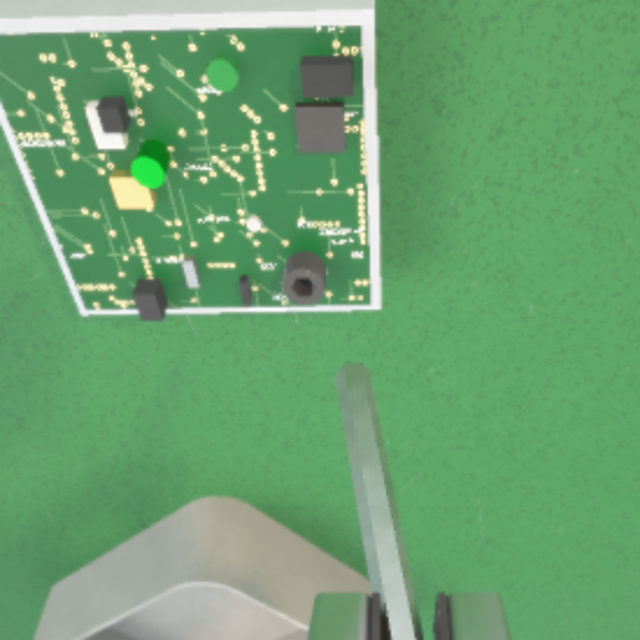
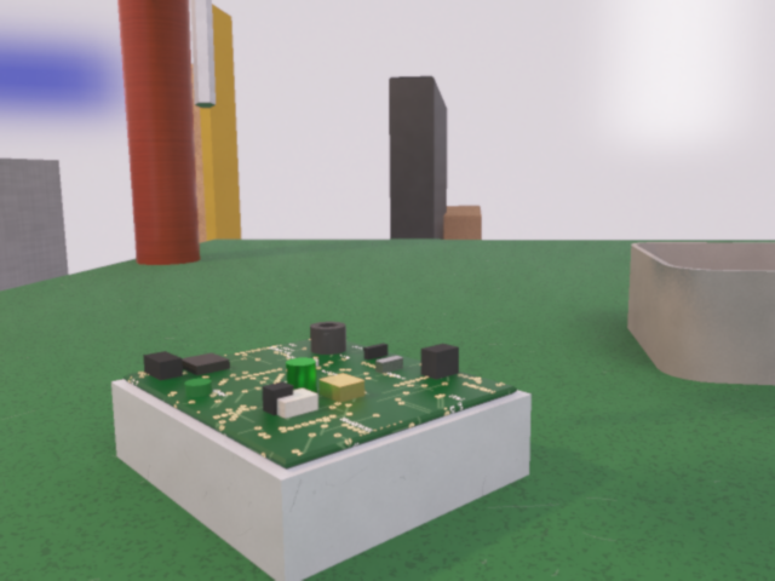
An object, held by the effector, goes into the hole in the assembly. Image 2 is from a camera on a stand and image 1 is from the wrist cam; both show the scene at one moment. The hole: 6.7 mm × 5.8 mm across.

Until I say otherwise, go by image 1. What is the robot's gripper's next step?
Tilt the object's rear end 10° left and 4° closer to the camera, pivoting on its leading end. Shift the object 11 mm left and 32 mm farther from the camera. Then push it straight in.
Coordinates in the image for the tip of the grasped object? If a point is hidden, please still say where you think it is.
[352, 371]
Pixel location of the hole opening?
[303, 287]
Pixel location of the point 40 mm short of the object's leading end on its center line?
[390, 581]
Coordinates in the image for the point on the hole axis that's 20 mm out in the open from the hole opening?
[298, 336]
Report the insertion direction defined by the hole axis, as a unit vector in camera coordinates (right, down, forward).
[0.00, -0.76, 0.65]
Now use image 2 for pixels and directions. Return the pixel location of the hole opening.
[327, 325]
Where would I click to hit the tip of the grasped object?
[205, 105]
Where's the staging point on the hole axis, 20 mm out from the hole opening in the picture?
[326, 262]
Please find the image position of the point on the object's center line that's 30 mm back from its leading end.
[201, 2]
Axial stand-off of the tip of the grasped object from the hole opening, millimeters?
67 mm
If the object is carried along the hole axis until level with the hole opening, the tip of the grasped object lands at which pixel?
[216, 331]
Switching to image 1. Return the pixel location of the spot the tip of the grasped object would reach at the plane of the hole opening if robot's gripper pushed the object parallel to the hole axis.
[359, 177]
